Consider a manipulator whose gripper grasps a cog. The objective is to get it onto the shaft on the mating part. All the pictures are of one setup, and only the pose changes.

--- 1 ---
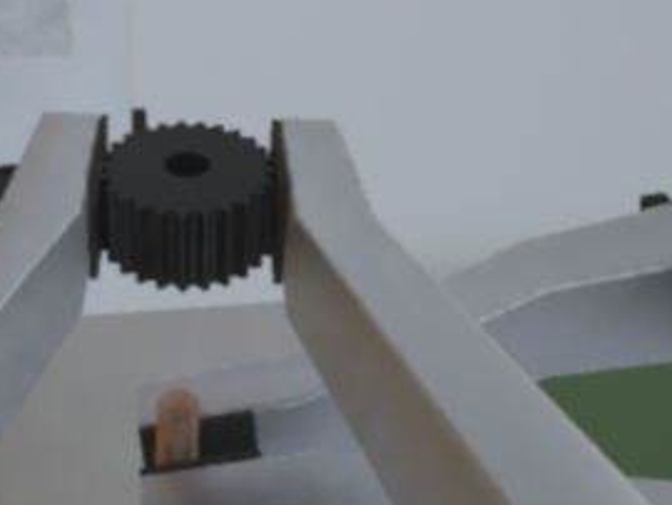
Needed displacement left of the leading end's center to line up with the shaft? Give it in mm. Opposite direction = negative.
+0.6
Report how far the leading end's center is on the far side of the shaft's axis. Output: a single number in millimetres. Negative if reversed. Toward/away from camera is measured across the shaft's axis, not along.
+10.5
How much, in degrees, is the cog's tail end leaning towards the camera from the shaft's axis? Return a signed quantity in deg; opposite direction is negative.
0

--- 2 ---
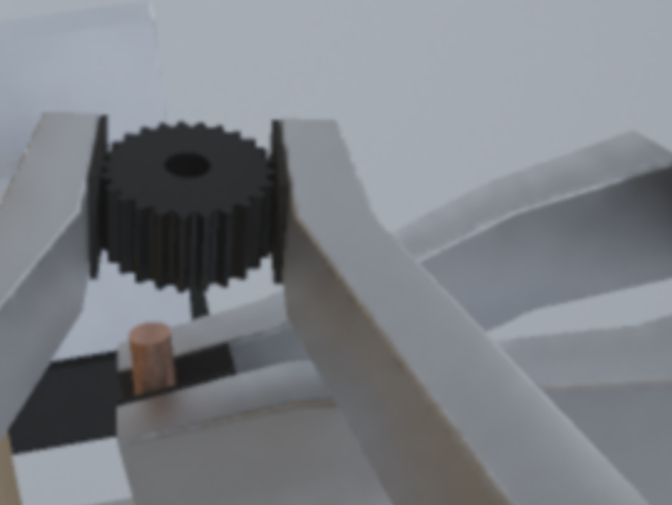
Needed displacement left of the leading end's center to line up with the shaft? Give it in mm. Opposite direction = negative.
+7.3
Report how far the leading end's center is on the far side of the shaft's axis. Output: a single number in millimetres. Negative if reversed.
+0.5
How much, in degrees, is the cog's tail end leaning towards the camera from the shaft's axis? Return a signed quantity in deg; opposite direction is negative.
+12

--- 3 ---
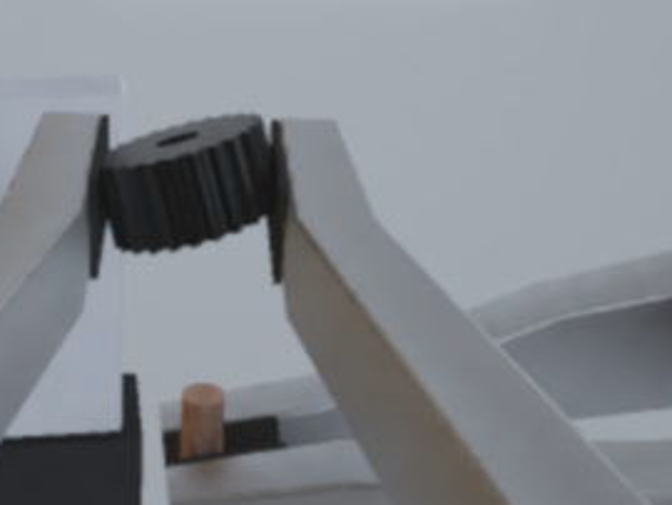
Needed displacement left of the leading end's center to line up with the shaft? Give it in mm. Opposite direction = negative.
-1.4
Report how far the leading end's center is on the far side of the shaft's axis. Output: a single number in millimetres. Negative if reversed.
+0.7
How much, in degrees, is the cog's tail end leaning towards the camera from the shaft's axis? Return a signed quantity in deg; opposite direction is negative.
-3

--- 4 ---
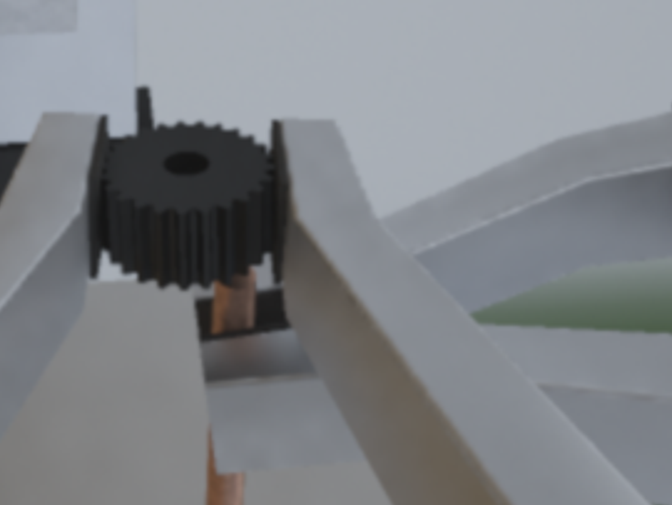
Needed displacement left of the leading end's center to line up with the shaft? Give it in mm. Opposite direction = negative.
-7.6
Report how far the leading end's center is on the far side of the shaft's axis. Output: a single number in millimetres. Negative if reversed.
+0.1
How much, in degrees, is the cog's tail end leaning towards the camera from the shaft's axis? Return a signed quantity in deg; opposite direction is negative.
-1

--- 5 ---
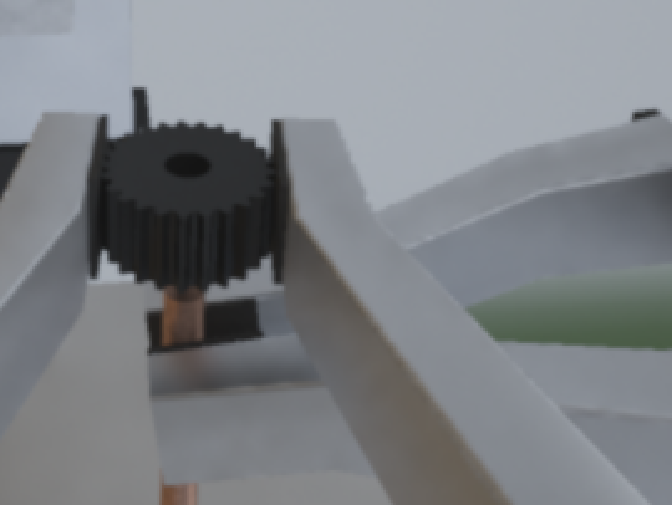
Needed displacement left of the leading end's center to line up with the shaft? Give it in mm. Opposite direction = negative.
0.0
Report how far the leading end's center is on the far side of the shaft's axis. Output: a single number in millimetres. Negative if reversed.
0.0
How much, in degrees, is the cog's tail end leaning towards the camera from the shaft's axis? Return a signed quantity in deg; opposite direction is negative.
0
